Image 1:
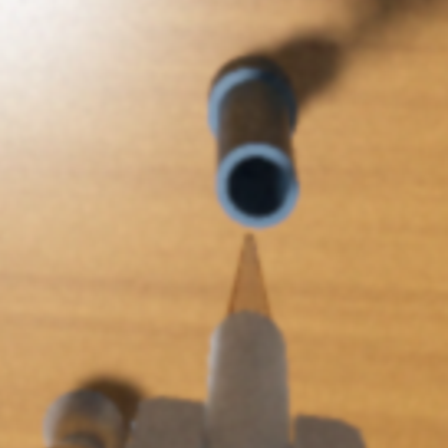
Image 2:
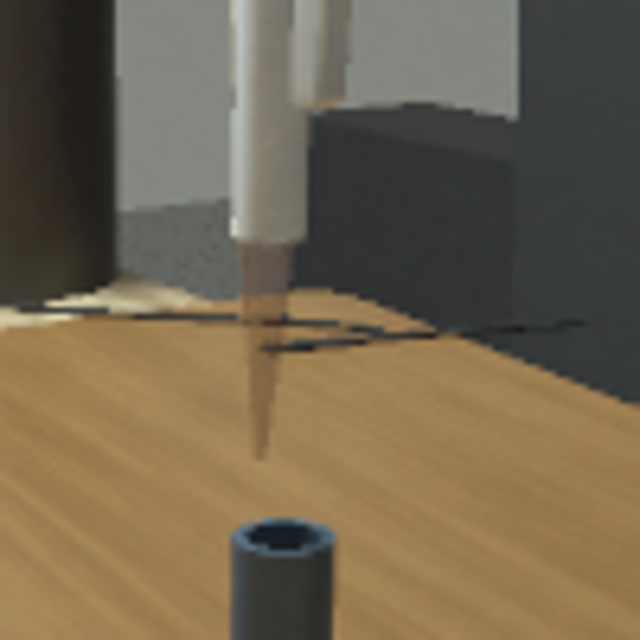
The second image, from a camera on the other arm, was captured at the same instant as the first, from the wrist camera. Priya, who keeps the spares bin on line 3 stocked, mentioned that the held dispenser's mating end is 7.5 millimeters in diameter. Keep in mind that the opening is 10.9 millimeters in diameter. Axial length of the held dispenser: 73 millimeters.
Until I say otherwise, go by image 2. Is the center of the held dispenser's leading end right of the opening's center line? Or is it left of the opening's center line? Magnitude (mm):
3 mm left
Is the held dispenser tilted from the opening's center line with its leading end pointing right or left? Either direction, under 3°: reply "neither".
neither
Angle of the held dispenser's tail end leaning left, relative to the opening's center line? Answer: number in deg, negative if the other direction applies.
-2
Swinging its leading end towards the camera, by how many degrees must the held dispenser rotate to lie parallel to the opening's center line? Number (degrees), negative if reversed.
-3
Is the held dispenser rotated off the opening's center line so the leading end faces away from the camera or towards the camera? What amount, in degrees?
3° towards
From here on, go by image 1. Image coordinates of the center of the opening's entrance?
(257, 186)
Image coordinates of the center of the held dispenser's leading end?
(249, 237)
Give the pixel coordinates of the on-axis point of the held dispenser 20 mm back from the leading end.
(248, 305)
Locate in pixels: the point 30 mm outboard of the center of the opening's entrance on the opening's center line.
(264, 289)
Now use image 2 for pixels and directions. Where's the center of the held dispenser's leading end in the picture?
(259, 460)
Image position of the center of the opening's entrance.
(283, 536)
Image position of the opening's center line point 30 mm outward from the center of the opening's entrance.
(286, 321)
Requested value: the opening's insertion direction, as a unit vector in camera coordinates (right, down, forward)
[0.02, 0.96, 0.27]
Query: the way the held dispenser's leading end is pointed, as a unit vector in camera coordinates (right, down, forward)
[-0.02, 0.97, 0.22]
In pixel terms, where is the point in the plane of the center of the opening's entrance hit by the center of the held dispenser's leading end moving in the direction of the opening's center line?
(259, 536)
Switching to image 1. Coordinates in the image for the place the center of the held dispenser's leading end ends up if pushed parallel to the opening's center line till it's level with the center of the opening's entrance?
(247, 203)
